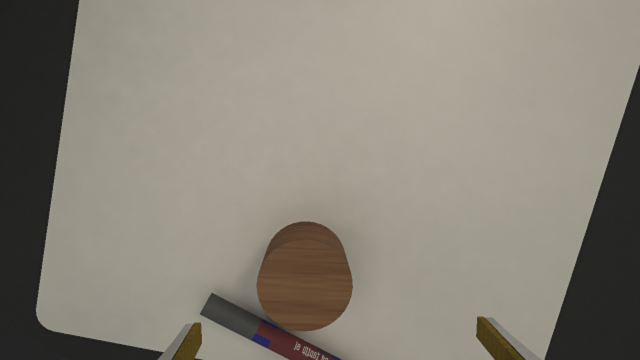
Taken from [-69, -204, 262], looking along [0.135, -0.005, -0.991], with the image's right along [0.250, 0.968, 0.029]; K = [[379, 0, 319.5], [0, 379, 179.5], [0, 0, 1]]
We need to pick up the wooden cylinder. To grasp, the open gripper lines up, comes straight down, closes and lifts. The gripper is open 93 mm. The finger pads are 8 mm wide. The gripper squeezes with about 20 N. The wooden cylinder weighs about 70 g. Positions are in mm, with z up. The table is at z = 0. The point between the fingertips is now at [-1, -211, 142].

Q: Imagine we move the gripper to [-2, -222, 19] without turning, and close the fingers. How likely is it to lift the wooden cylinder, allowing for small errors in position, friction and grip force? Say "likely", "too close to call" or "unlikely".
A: unlikely

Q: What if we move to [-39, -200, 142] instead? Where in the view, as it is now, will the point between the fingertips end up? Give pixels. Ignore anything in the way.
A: [344, 215]

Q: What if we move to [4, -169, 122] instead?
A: [444, 288]
